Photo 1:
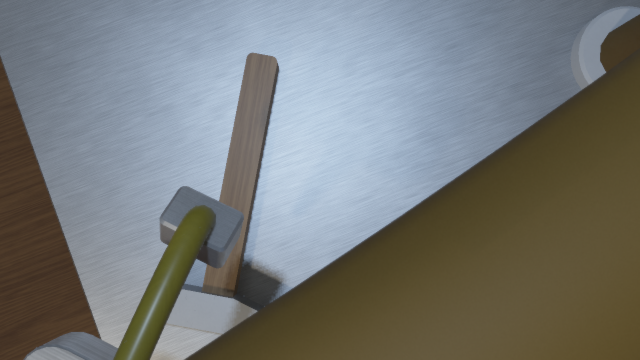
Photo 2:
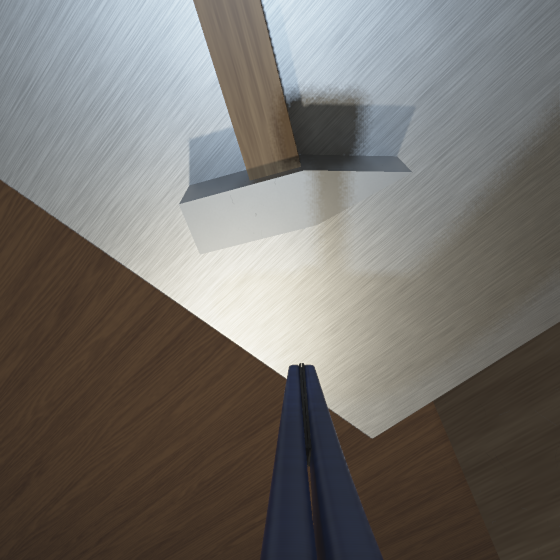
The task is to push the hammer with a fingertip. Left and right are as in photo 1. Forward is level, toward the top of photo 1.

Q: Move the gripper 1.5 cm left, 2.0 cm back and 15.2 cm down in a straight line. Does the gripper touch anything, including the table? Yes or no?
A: Yes
